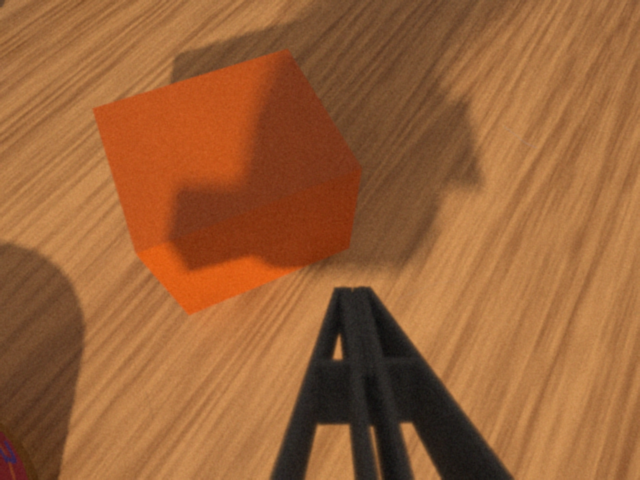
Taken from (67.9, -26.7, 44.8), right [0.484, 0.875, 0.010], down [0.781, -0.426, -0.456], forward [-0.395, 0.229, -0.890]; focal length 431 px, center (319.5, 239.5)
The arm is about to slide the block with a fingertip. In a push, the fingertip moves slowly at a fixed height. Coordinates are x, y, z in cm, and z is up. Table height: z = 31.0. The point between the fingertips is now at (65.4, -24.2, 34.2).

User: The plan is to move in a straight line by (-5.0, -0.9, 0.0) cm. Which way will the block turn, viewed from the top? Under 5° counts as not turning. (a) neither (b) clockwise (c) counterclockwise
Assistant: a

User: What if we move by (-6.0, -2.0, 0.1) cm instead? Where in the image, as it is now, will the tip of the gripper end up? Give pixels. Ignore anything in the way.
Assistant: (190, 170)
